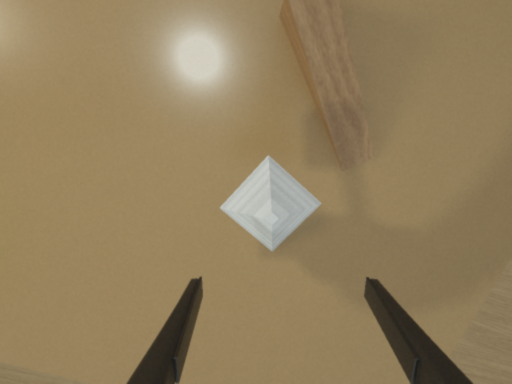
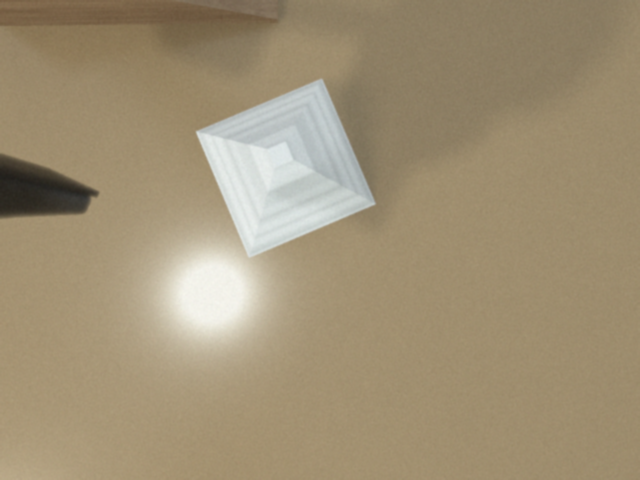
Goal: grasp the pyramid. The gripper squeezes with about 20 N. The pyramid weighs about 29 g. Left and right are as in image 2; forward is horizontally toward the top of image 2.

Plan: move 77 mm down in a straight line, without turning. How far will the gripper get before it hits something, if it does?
All the way
